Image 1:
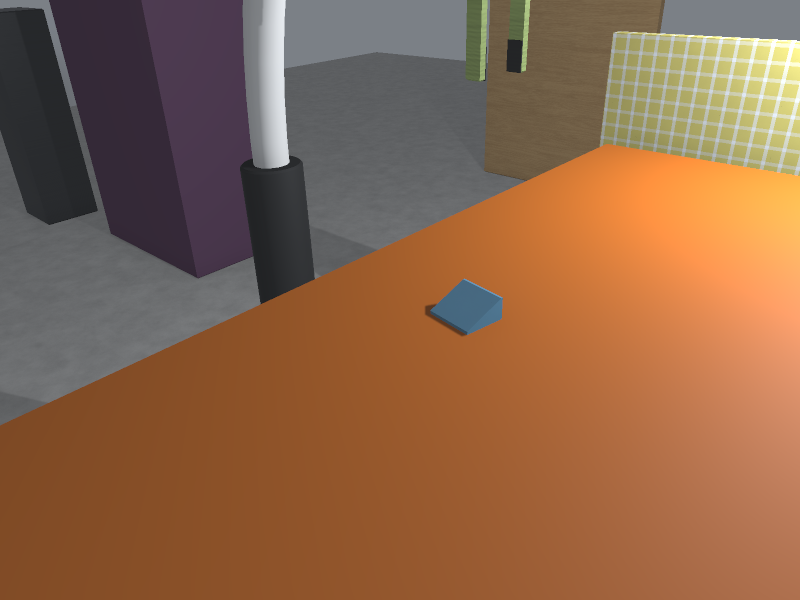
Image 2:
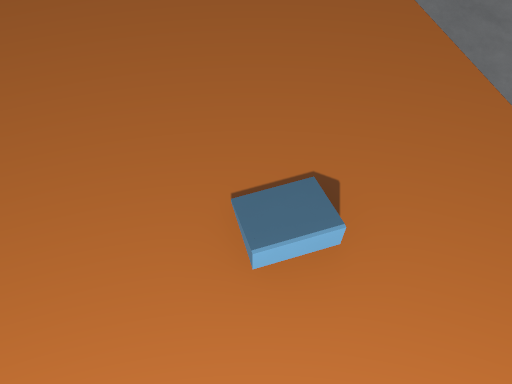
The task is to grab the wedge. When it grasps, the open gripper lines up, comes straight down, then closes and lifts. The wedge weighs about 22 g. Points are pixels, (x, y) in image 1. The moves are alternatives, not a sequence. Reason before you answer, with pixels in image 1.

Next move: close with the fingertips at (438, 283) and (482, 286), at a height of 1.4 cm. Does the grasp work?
Way in: clear.
The fingers overlap it by 0.7 cm from their tips.
They meet a corner or a slope.
That's too steep for friction to hold.
Answer: No

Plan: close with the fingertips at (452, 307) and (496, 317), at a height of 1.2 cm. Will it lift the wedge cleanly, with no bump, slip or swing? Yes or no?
Way in: clear.
The fingers overlap it by 0.4 cm from their tips.
They meet a corner or a slope.
That's too steep for friction to hold.
Answer: No
